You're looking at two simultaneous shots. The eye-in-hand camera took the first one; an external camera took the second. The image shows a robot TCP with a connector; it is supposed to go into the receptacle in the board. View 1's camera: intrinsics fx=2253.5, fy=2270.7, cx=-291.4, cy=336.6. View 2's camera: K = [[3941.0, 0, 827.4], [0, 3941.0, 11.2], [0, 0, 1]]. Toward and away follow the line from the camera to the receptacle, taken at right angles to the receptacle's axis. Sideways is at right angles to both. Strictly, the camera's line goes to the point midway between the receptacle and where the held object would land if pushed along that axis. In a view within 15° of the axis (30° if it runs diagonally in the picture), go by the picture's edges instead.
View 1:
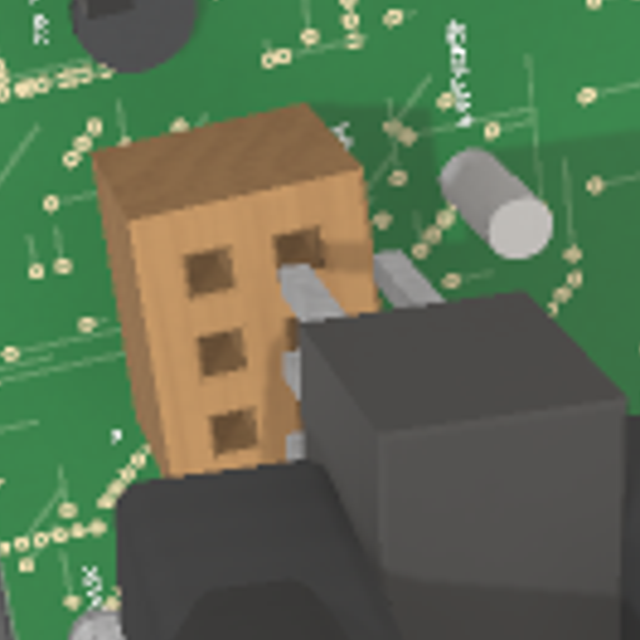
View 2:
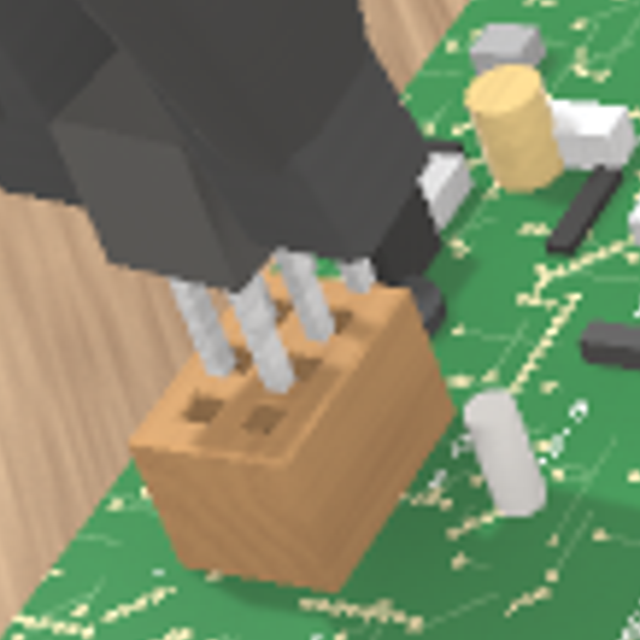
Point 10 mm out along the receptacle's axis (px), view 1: [315, 421]
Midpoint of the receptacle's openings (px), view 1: [268, 345]
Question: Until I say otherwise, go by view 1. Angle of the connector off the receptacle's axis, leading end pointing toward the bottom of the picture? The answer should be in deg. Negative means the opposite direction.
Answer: -1
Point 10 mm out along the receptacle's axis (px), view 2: [224, 255]
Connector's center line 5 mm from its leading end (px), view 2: [271, 274]
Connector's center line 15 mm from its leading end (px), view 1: [433, 481]
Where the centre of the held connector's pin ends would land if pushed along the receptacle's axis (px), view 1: [324, 330]
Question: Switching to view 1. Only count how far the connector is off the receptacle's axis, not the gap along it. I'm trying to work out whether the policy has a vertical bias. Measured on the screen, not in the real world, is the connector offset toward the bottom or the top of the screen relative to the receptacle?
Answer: Top
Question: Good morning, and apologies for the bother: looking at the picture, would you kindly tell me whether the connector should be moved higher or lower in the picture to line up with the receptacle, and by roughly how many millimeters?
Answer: Lower, by 0.9 mm
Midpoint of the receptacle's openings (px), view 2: [268, 361]
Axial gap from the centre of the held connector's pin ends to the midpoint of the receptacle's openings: 3.7 mm
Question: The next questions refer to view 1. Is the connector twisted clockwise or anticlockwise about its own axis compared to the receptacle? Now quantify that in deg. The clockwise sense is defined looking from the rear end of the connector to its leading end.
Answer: Clockwise, 5°
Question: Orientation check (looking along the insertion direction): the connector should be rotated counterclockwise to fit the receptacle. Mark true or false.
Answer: True
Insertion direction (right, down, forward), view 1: [-0.02, -0.39, 0.92]
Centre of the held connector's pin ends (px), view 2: [292, 326]
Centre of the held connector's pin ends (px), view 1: [342, 356]
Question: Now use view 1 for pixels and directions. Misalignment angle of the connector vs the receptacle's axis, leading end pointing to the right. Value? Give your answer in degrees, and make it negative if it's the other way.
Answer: -1
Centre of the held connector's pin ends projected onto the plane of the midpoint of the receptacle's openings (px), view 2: [307, 365]
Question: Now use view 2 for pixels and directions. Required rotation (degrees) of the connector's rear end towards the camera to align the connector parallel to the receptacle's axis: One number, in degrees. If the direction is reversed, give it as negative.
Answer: -2
